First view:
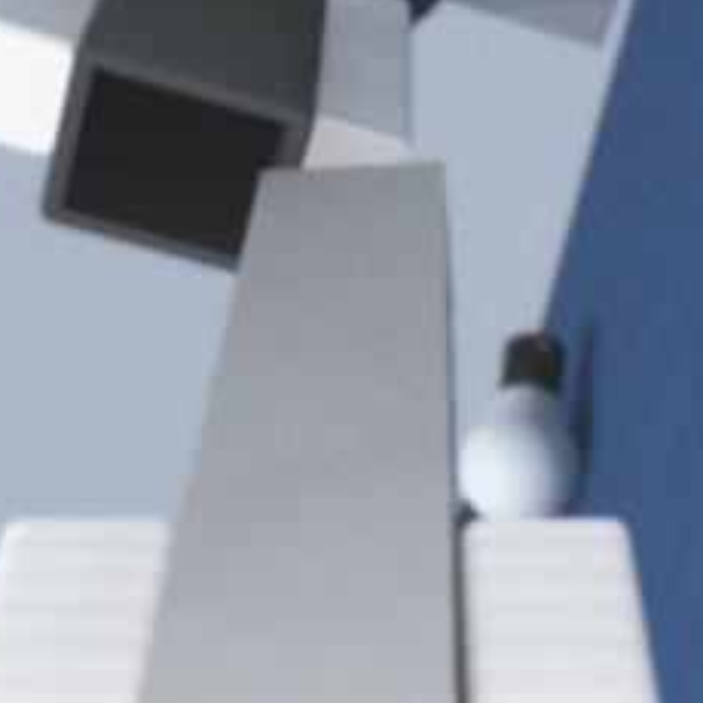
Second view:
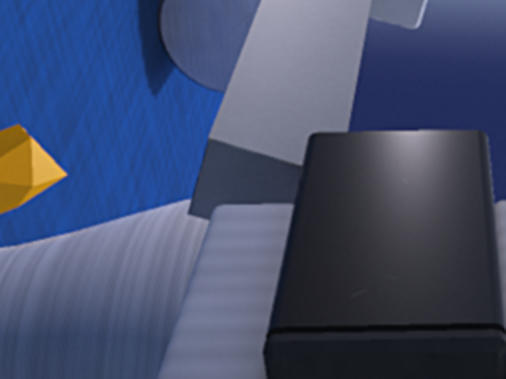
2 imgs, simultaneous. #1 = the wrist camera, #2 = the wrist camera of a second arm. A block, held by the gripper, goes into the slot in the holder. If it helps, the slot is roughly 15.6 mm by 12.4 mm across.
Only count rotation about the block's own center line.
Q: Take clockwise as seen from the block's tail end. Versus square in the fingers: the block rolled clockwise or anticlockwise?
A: Anticlockwise

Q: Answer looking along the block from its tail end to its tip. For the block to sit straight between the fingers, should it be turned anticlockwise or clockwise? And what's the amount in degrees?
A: Clockwise, 4°

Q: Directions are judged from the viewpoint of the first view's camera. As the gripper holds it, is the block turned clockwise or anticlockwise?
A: Anticlockwise
